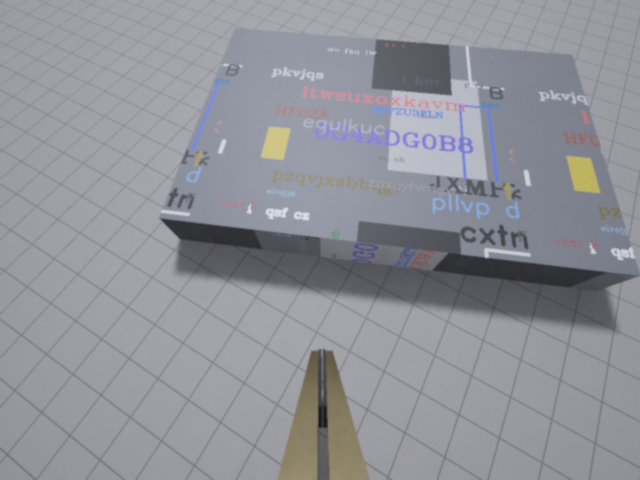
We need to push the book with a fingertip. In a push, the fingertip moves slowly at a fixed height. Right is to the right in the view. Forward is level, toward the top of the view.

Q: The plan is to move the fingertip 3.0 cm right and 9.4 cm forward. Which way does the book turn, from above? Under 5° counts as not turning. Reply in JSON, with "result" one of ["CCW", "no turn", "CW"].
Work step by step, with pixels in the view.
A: The push goes from [322, 358] to [386, 146].
In the view, it goes mostly up.
The center of mass is at [389, 140]. Projected to the push's height, it's at [391, 134].
The push's line passes through the center of mass.
Pushing up, through the center of mass, slides it with almost no turn.
Answer: {"result": "no turn"}

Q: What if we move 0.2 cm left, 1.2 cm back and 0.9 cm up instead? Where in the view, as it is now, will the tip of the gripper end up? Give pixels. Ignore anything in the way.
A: [314, 398]

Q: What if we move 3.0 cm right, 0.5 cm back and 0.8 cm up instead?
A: [417, 372]

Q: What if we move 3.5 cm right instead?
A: [423, 358]
